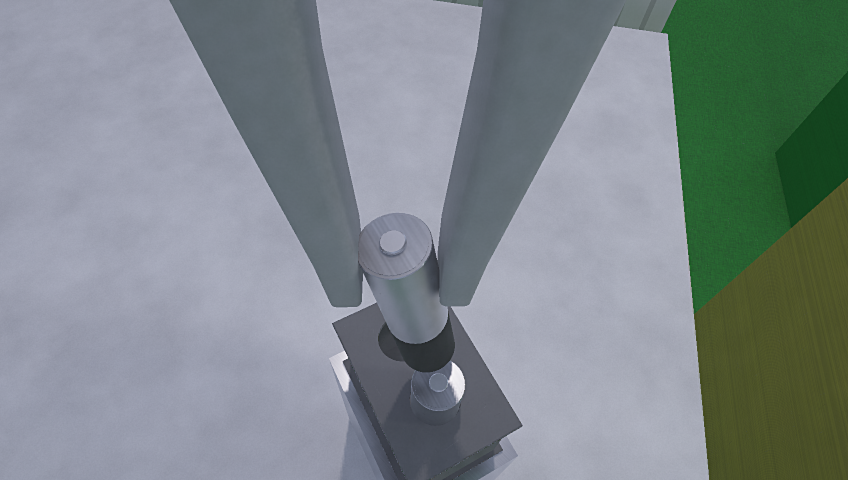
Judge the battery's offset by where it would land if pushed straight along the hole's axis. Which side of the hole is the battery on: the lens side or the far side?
the lens side
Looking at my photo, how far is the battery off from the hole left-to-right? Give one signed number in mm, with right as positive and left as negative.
+9.3 mm
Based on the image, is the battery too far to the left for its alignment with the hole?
No
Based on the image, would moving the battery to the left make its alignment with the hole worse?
No
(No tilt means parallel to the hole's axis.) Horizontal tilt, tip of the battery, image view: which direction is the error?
Right
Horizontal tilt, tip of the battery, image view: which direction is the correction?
Left
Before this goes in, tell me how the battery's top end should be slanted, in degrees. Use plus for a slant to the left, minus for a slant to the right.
-9°
